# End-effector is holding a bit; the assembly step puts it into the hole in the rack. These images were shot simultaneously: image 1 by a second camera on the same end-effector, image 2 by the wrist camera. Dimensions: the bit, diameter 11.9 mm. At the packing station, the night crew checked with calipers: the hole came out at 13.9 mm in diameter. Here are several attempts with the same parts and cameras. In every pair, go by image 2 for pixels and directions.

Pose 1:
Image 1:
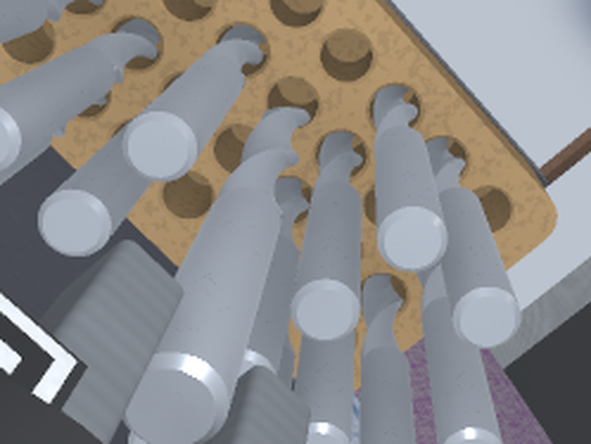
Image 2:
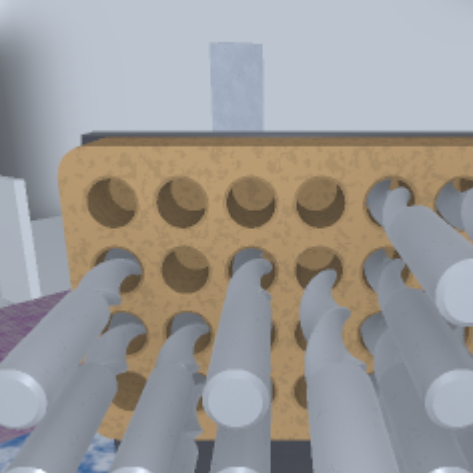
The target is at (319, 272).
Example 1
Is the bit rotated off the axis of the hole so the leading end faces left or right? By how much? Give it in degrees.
0 degrees
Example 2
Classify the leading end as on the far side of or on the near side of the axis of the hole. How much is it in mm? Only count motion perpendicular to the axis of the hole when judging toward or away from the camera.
1.9 mm to the near side
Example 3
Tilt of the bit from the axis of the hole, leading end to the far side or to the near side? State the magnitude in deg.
1 degree to the near side
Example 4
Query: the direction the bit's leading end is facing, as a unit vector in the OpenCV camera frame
[0.00, -0.40, 0.92]

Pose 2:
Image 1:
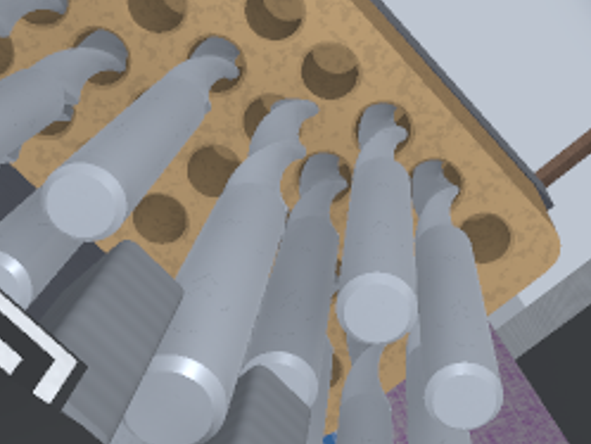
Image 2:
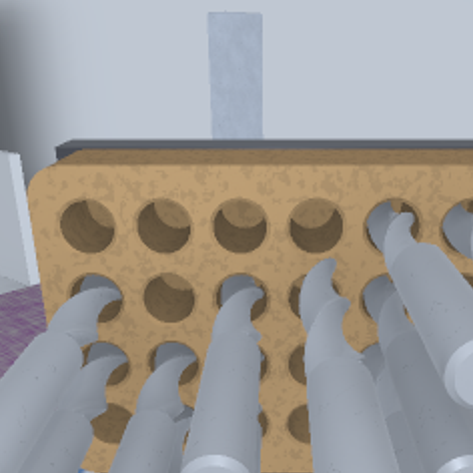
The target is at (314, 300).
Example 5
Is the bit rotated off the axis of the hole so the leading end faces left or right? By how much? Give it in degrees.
0 degrees
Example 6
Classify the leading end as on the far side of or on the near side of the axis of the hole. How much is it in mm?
7.4 mm to the near side
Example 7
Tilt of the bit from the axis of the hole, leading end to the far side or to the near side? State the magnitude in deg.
0 degrees
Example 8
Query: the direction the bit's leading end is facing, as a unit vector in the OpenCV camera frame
[0.00, -0.42, 0.91]

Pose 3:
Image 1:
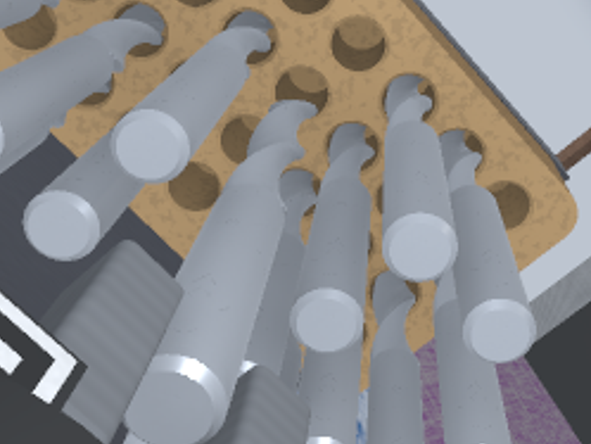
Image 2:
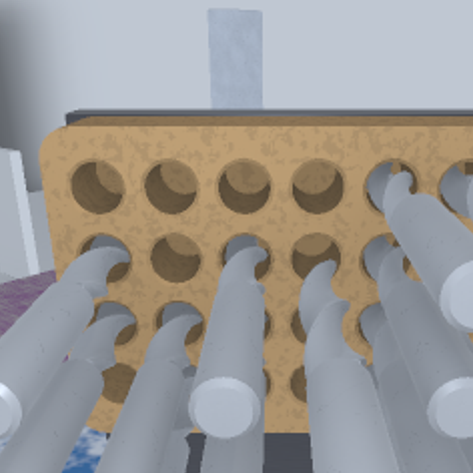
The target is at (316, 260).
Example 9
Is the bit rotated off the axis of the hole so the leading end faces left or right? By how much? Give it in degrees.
0 degrees
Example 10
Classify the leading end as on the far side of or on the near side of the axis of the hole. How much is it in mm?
0.8 mm to the far side
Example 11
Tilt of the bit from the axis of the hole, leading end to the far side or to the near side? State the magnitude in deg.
0 degrees
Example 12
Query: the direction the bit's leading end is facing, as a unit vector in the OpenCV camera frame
[0.00, -0.42, 0.91]

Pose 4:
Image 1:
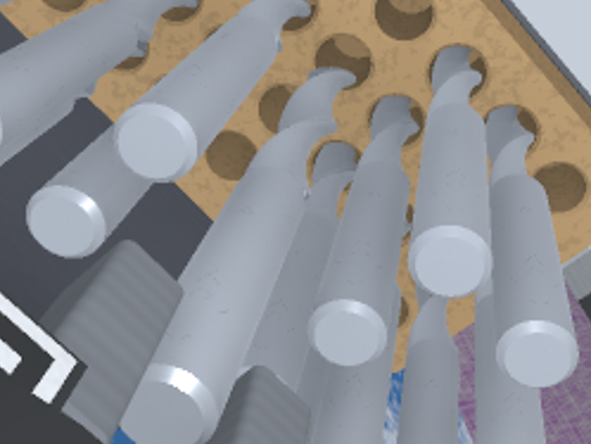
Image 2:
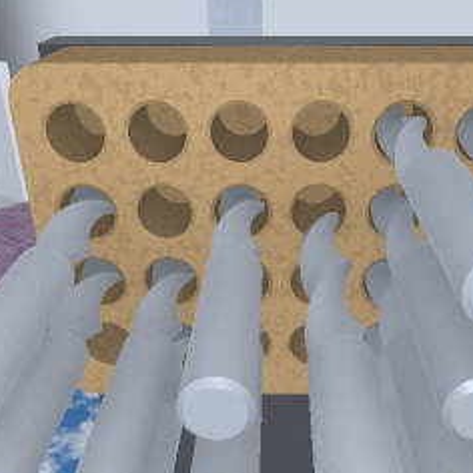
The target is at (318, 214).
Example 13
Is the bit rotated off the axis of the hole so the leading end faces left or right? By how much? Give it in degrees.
0 degrees
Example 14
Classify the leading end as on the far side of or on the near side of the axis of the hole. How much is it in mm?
3.2 mm to the far side
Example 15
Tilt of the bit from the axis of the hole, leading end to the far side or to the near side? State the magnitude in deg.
0 degrees
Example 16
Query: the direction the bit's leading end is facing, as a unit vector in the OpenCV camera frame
[0.00, -0.53, 0.85]
